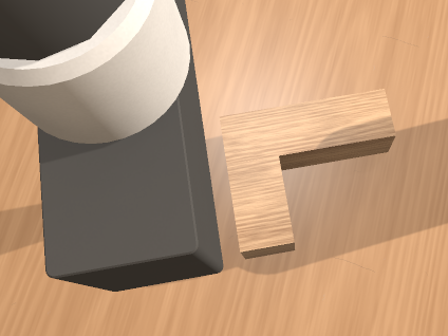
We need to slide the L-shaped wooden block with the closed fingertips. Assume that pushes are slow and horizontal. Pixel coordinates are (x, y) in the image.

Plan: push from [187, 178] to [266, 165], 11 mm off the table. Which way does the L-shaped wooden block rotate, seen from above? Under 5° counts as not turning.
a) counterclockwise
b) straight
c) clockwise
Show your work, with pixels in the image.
In the image, it goes mostly right.
The center of mass is at [291, 159].
The push's line passes through the center of mass.
Pushing right, through the center of mass, slides it with almost no turn.
Answer: b
